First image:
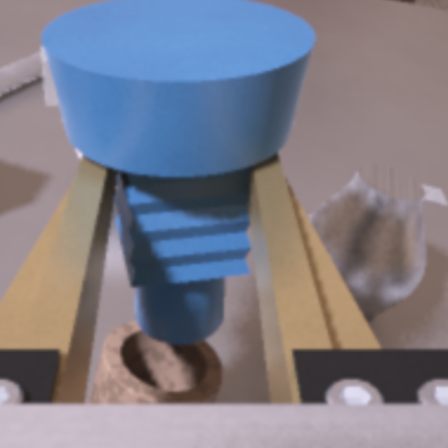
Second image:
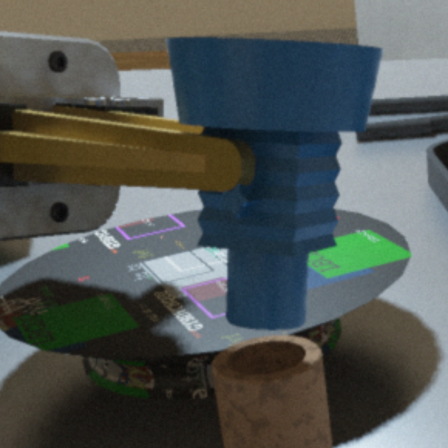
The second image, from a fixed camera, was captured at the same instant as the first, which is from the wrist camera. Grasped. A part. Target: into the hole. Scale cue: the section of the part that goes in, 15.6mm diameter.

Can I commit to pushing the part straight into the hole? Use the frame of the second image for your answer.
No. Swing the part's tail end 9.5 degrees to the left and 10.6 degrees nearer to the camera, pivoting on its tip. Move the part 0.8 mm to the left and 1.8 mm further from the camera. Then push it straight in.

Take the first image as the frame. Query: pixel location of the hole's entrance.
x=164, y=358

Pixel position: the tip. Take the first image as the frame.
x=179, y=317

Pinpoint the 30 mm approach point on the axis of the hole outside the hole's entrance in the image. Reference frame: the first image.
x=207, y=218

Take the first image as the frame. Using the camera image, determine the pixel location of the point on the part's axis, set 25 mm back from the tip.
x=179, y=193

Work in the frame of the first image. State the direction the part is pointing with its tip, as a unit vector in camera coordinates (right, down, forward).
[0.00, 0.89, 0.46]

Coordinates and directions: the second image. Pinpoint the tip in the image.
x=265, y=322

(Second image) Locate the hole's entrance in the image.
x=266, y=357

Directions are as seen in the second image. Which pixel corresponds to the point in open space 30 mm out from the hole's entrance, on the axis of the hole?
x=246, y=212

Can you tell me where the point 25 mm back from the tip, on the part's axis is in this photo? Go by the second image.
x=270, y=193

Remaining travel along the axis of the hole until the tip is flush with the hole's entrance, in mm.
8.2 mm

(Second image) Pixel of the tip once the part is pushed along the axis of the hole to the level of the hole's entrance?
x=271, y=360

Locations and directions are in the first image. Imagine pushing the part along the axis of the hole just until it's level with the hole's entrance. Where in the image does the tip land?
x=168, y=352

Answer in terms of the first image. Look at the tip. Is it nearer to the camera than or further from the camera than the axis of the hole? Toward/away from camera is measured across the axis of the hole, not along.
Further

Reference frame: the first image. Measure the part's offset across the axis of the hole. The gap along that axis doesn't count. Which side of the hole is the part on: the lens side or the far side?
the far side
